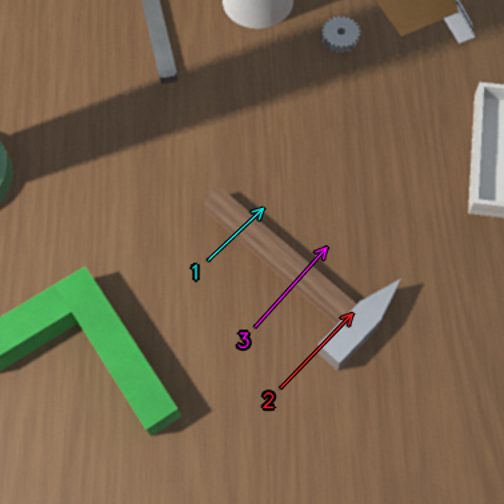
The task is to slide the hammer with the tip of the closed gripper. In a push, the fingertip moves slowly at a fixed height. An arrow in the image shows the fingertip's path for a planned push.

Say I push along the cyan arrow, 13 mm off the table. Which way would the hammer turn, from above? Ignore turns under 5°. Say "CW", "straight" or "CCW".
CW
